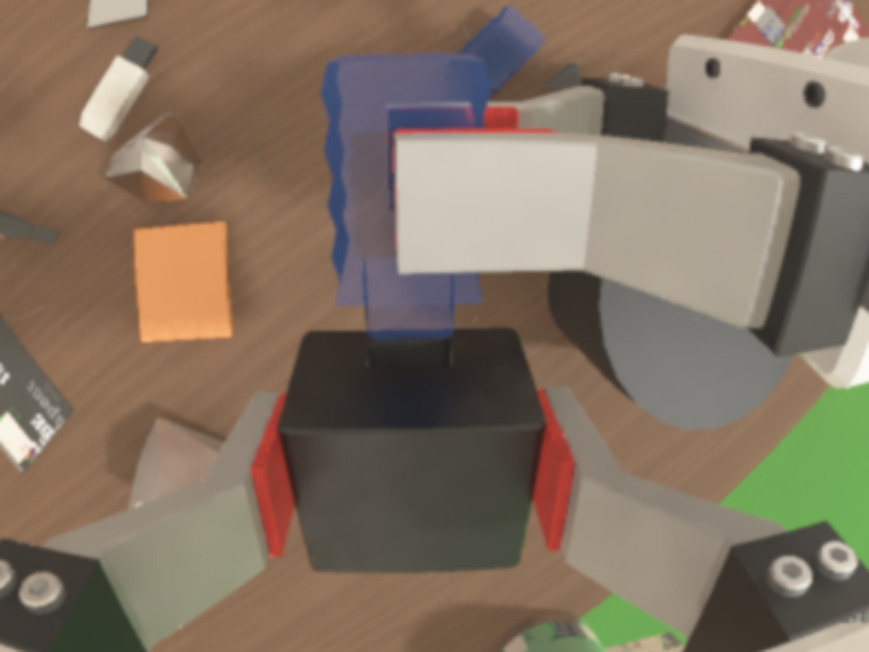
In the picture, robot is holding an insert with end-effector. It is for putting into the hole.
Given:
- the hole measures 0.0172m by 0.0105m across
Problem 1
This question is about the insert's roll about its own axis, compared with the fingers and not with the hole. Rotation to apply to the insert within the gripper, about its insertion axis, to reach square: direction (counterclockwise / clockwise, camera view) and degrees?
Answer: counterclockwise, 4°

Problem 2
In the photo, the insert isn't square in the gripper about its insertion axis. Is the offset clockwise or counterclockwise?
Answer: Clockwise
